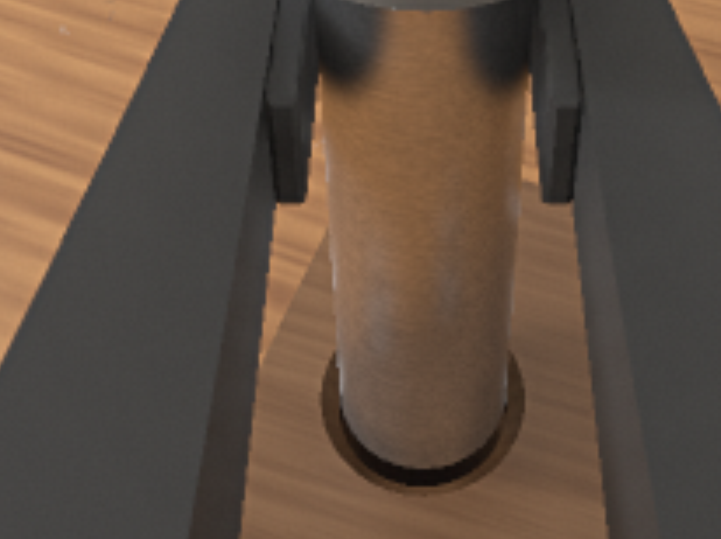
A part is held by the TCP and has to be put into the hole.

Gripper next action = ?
It's lined up and straight, so slide it straight in.
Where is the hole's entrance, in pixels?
(422, 393)
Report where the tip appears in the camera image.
(423, 386)
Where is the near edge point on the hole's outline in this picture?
(422, 477)
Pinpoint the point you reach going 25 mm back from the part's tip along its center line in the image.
(423, 232)
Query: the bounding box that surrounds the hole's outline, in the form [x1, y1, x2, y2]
[338, 318, 506, 477]
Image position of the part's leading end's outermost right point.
(505, 386)
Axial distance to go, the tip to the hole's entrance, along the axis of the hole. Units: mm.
1.3 mm
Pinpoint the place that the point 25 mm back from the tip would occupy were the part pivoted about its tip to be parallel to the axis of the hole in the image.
(423, 232)
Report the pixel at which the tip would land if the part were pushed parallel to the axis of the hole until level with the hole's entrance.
(423, 394)
